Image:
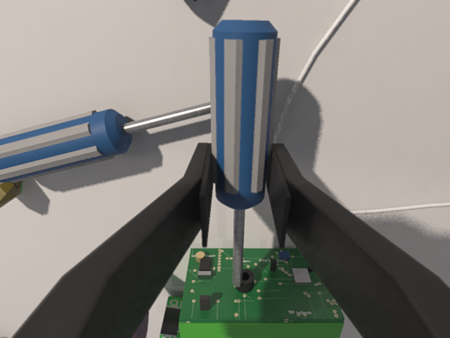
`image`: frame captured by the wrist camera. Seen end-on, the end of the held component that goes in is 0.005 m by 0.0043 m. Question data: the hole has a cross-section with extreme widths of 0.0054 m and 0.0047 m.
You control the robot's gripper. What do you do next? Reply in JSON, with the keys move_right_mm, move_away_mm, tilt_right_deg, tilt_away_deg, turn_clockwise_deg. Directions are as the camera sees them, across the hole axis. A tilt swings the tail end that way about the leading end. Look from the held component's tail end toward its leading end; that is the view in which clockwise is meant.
{"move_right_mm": 3.8, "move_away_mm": 6.1, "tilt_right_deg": 0, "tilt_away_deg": 0, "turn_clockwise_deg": 0}
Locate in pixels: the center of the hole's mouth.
(244, 276)
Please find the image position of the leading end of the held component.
(237, 283)
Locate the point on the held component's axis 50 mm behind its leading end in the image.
(239, 203)
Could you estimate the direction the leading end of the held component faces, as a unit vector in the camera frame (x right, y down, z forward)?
[-0.02, 0.88, 0.48]
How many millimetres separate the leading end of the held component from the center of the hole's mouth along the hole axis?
1 mm
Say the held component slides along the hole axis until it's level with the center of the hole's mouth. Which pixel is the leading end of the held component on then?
(237, 285)
